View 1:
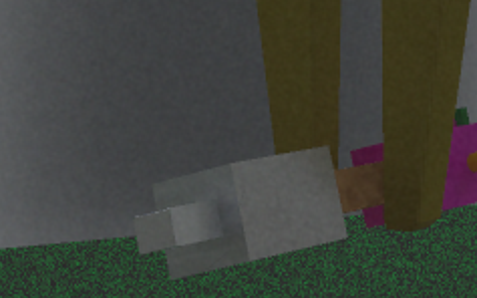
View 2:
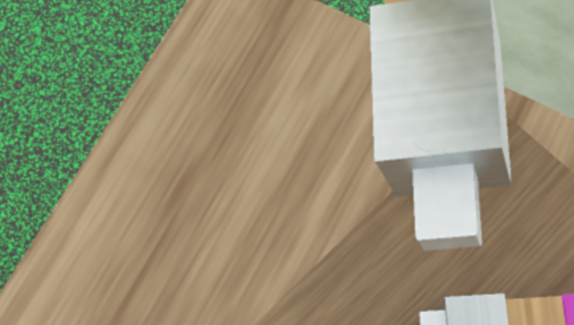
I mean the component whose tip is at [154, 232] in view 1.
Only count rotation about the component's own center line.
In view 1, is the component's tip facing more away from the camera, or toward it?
Toward
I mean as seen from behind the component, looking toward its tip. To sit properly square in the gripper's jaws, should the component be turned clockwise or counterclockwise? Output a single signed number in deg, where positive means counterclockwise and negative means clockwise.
16
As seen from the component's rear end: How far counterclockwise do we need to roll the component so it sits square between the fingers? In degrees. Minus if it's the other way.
16
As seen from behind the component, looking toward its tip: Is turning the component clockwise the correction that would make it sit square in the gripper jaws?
No
